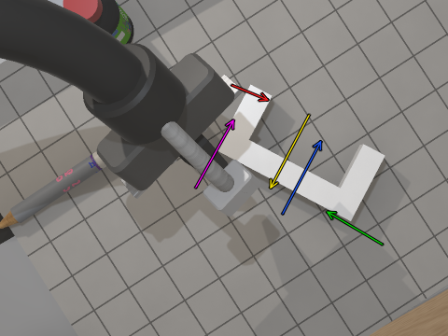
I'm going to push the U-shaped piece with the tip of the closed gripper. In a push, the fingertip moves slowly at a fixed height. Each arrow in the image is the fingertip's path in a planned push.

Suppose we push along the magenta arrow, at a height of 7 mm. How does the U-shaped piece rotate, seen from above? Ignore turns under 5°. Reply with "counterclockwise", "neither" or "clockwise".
clockwise
